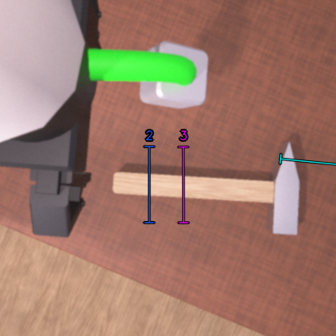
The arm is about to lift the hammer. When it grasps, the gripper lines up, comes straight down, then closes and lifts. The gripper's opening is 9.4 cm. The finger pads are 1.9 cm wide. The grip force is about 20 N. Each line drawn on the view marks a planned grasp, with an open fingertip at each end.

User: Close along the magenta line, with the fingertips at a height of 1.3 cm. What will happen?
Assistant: It swings in the fingers, since they grip too far from its center of mass.
